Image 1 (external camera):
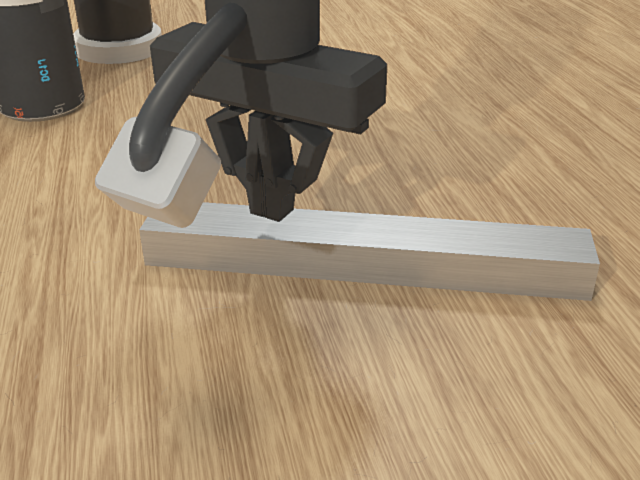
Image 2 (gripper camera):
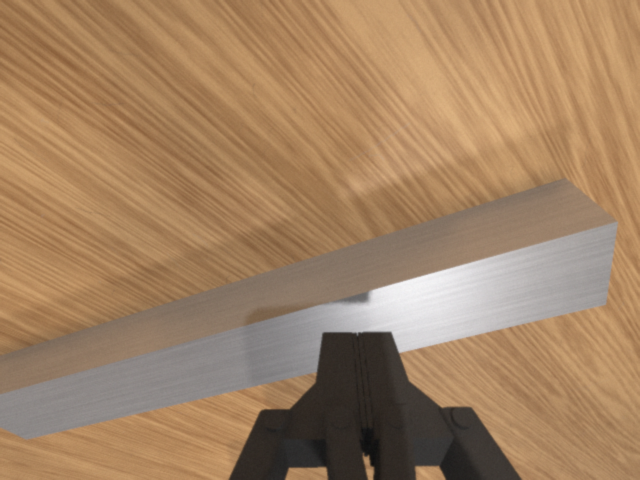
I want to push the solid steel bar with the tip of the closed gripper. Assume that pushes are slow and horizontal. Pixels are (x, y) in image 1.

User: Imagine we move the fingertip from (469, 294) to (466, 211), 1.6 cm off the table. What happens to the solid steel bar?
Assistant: It slides, and turns counterclockwise by about 30° (seen from above).
